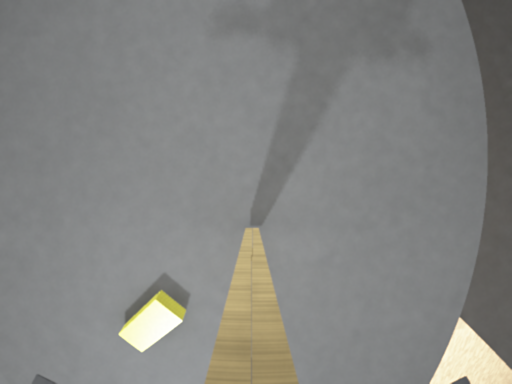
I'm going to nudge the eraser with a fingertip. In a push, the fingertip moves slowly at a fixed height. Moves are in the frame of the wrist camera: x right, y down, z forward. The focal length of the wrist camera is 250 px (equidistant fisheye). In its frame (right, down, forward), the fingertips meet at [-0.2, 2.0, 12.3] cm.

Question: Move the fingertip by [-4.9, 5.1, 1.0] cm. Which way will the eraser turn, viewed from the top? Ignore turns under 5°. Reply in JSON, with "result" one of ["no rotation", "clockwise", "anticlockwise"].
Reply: {"result": "no rotation"}
